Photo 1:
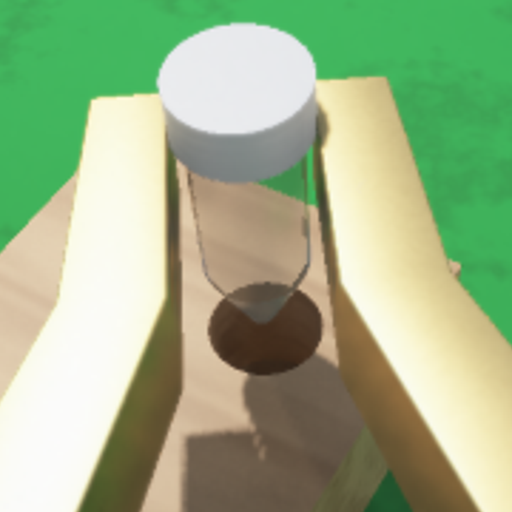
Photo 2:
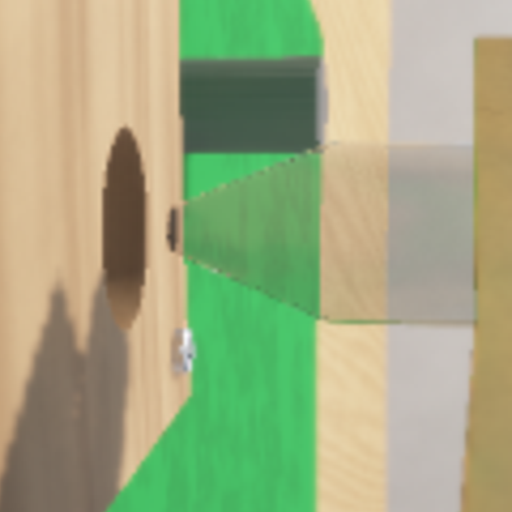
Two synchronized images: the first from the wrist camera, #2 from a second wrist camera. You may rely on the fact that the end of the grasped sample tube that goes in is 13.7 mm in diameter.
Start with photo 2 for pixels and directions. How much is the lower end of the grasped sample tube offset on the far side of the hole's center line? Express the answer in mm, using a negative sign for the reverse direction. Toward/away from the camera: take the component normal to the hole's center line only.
-0.4
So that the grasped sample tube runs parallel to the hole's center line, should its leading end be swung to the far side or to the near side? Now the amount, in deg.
near side, 3°
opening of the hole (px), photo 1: x=265, y=327
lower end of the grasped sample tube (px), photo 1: x=262, y=312
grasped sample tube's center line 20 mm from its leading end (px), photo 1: x=252, y=219
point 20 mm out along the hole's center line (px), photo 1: x=258, y=231
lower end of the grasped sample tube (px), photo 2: x=172, y=228
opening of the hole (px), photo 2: x=125, y=229
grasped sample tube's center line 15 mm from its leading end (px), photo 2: x=364, y=233
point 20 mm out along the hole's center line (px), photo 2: x=382, y=229
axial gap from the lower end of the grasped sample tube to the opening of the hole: 3.8 mm
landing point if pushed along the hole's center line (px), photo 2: x=124, y=228
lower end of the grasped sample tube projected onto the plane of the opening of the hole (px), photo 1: x=263, y=328
